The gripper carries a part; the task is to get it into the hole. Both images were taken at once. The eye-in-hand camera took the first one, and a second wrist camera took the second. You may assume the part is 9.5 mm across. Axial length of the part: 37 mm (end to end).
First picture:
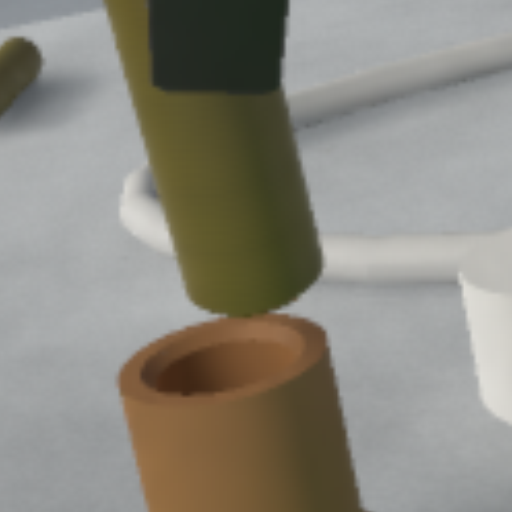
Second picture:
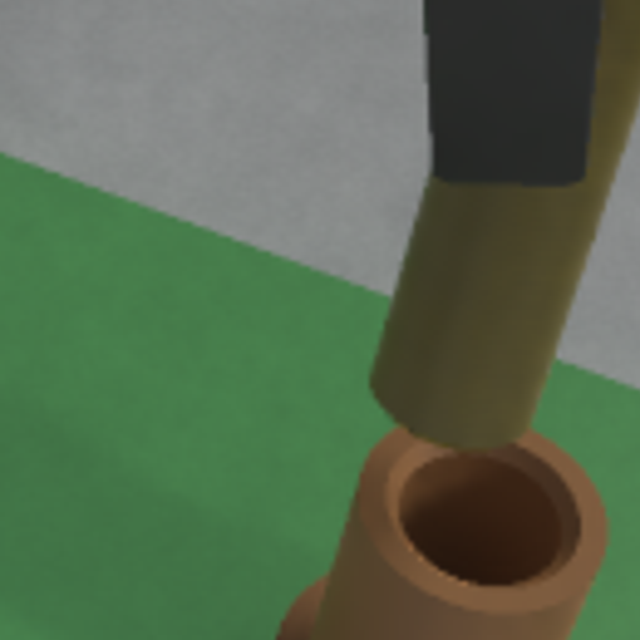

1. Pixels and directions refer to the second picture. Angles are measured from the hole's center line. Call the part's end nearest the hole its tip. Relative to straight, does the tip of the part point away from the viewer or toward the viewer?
toward

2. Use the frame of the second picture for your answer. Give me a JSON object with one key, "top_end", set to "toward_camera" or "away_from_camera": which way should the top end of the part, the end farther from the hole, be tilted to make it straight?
{"top_end": "toward_camera"}

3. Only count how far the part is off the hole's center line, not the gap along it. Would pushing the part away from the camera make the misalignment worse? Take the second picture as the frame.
Yes

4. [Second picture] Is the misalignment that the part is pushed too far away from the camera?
Yes

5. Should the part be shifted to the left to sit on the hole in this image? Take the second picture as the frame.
No
